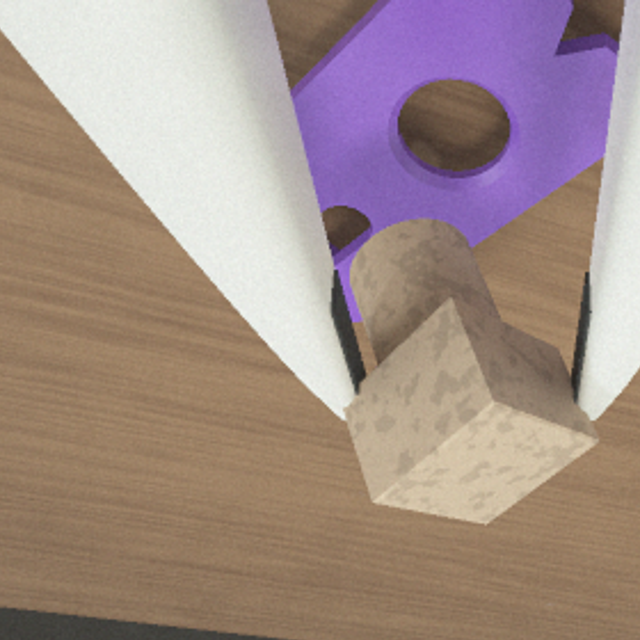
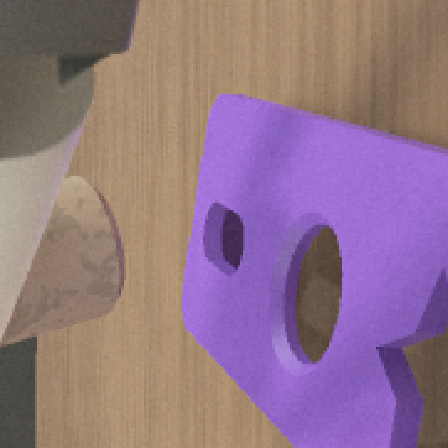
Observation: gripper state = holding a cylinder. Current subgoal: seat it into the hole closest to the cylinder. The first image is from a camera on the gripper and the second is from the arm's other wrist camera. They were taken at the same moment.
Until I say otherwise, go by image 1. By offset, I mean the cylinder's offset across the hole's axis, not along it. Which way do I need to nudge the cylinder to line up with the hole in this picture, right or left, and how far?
Right, 8 mm

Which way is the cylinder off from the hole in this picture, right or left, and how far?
Left, 8 mm

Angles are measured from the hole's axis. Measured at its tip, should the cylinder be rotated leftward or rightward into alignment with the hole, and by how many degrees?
Rightward, 19°

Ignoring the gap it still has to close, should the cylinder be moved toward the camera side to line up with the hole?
No

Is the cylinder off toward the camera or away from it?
toward
